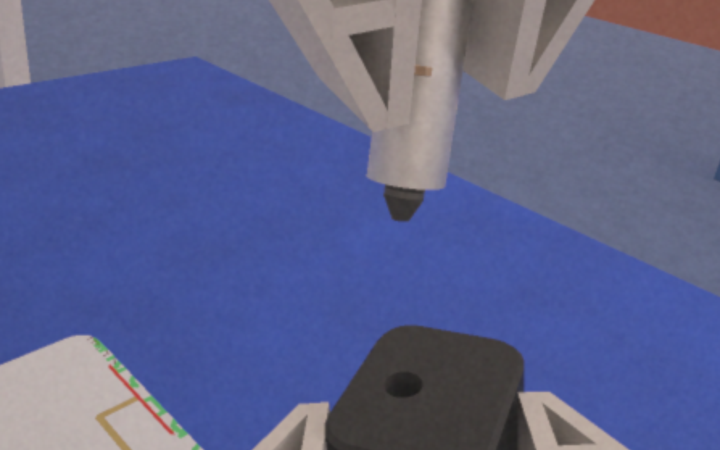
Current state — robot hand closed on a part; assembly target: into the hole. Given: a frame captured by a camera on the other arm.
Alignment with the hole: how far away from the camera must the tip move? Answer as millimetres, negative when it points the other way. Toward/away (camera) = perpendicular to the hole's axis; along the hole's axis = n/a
+3.1

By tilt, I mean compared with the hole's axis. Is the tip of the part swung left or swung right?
It's swung left.

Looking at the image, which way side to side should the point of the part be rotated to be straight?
Right

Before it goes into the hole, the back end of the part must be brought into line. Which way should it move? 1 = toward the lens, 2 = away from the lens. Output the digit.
1

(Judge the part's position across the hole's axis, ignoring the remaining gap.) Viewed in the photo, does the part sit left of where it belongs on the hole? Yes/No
No

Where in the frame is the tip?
(400, 219)

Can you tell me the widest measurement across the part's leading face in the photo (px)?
18

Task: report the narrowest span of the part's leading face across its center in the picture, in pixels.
4

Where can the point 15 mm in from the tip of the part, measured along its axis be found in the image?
(417, 101)

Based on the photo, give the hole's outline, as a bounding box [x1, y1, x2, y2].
[383, 371, 422, 397]

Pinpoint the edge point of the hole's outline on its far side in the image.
(402, 371)

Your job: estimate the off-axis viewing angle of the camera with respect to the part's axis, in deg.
77

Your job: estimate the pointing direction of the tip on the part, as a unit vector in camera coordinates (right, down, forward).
[-0.12, 0.97, 0.21]

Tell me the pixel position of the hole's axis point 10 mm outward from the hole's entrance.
(398, 329)

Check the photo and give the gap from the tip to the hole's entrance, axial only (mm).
28.9

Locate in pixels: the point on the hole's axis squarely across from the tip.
(388, 209)

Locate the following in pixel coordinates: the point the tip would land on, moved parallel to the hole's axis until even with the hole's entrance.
(414, 398)

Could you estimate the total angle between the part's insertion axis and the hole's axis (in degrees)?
18
